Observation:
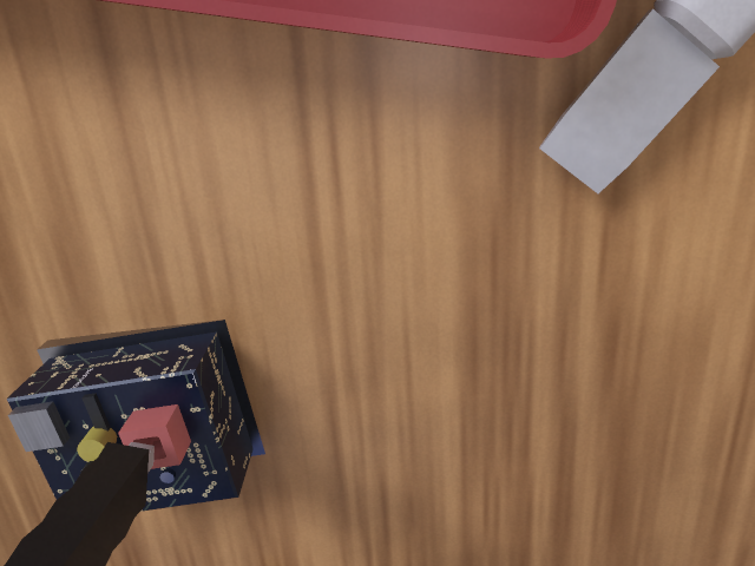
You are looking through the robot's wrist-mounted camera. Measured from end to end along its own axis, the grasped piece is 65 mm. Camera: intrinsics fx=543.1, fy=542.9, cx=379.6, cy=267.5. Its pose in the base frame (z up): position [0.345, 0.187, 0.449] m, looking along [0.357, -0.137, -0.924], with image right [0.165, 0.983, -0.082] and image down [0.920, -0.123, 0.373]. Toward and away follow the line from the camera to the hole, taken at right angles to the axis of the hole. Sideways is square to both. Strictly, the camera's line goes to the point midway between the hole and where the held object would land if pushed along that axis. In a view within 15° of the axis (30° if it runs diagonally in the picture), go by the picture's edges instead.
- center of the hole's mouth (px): (149, 449)
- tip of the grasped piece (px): (142, 453)
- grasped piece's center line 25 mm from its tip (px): (79, 537)
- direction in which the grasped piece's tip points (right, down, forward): [0.05, -0.29, 0.95]
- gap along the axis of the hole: 1.3 mm
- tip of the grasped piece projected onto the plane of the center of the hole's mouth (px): (144, 449)
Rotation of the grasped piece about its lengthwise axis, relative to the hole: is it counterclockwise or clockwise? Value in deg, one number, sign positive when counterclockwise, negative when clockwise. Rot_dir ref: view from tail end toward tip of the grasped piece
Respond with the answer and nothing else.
-20
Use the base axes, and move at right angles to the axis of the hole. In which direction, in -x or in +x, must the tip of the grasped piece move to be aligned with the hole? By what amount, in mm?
+x, 0.1 mm
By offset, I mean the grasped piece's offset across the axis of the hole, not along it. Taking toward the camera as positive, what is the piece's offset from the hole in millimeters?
-0.7 mm
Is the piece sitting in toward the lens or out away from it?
out
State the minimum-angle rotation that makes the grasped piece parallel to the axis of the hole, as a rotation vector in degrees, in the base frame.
[-3, 4, 0]
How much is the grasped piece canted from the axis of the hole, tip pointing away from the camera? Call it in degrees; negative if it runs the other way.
1
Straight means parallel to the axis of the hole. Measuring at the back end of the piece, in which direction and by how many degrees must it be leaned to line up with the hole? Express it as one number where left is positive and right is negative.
-5°
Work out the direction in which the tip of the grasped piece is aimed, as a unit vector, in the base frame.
[0.08, -0.05, -1.00]
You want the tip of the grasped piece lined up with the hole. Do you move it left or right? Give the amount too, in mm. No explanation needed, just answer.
right, 0.9 mm
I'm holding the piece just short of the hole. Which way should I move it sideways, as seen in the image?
Right.
